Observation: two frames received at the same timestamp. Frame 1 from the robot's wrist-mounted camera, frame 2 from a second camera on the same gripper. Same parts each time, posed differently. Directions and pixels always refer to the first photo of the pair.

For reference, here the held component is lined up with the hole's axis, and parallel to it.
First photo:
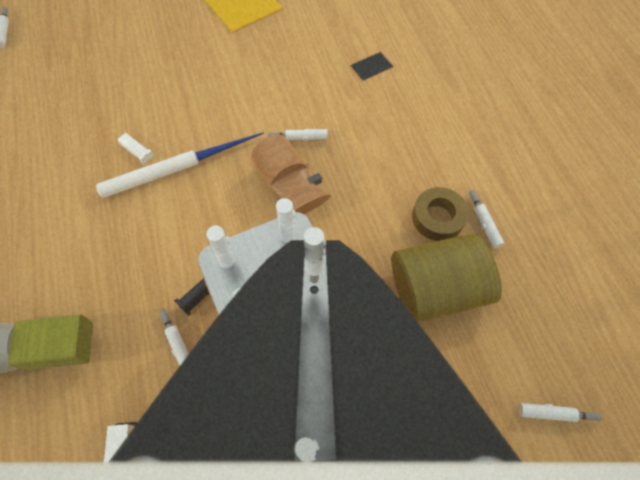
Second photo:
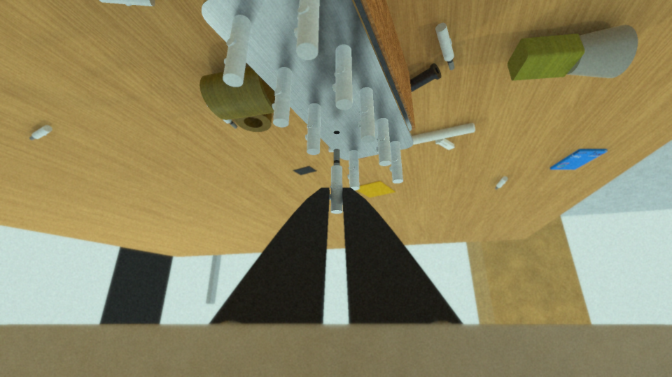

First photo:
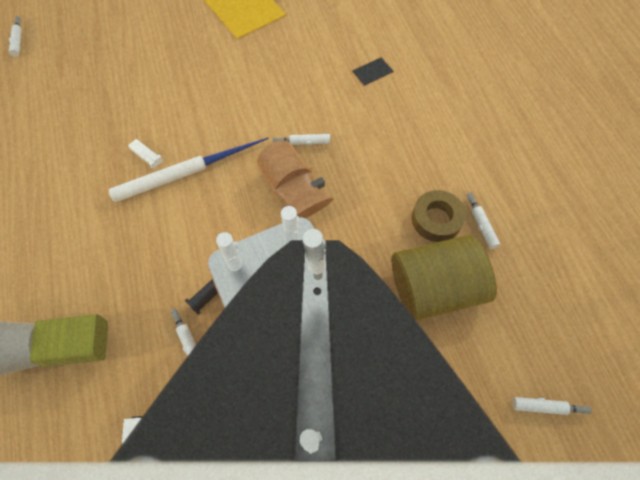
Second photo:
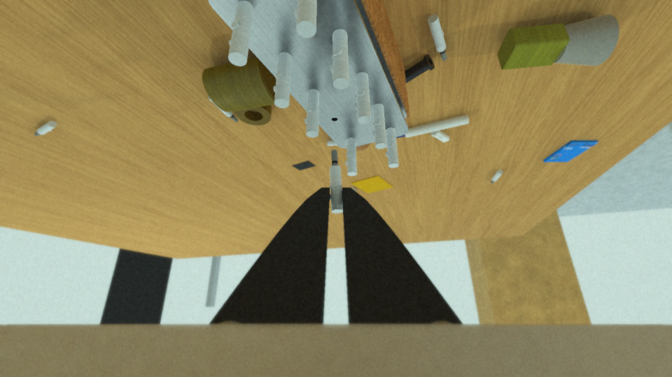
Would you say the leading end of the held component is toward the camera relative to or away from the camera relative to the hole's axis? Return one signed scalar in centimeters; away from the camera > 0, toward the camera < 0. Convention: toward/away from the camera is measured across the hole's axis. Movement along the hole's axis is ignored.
-0.2

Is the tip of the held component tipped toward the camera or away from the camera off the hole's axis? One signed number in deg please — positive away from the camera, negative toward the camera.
2

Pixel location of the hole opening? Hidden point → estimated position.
(317, 291)

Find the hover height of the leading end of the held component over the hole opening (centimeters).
2.3 cm

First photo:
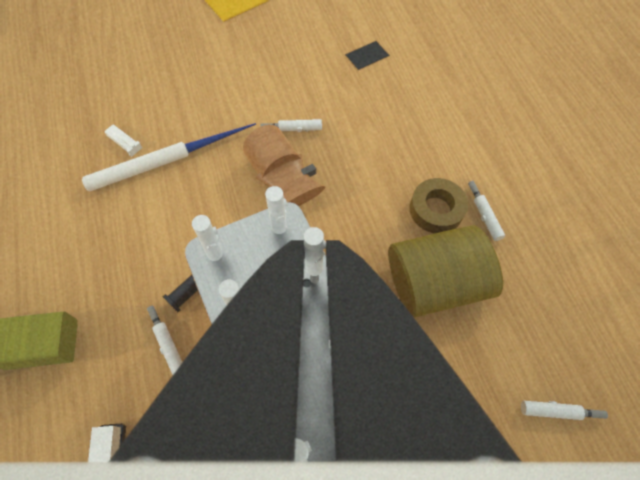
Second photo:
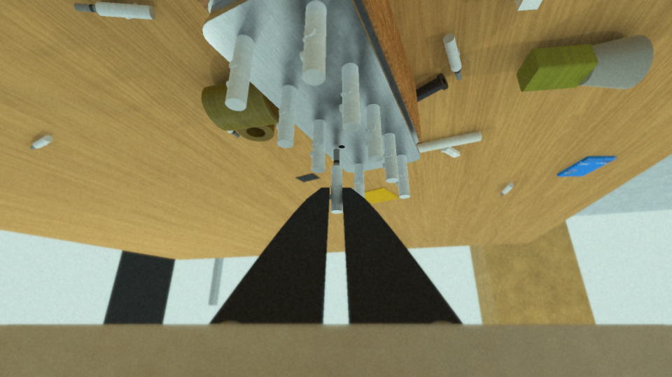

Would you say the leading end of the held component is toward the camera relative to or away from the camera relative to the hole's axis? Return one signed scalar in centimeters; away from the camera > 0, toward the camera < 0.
0.1

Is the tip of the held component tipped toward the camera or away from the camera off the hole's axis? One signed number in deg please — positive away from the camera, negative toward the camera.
0

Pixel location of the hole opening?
(306, 282)

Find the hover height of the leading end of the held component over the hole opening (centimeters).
0.2 cm

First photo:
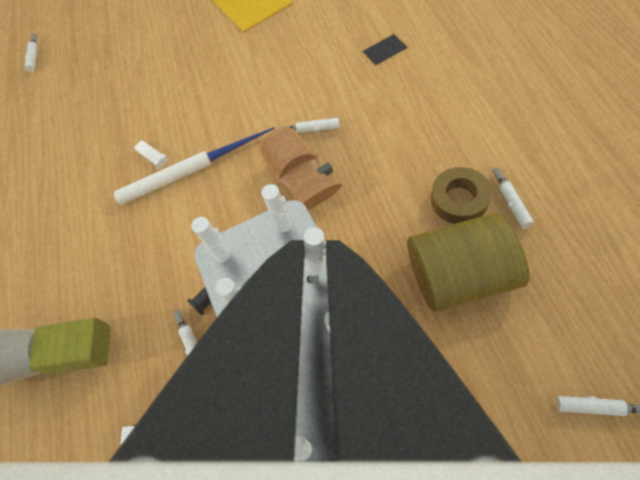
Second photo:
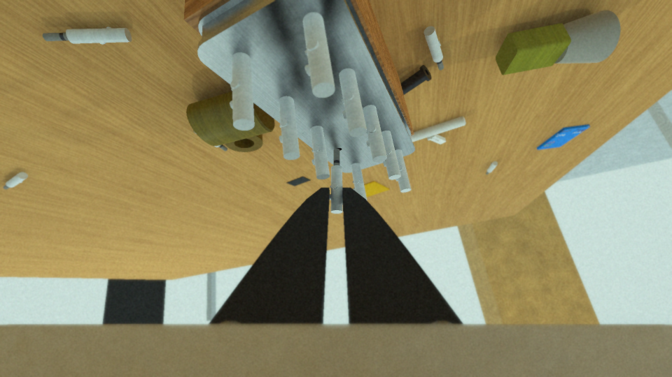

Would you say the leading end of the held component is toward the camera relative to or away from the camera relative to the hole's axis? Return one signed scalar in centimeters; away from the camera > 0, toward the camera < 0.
-0.1

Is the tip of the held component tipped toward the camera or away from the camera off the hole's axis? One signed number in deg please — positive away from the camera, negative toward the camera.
3

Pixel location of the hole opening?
(311, 279)

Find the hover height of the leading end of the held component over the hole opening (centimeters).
0.0 cm
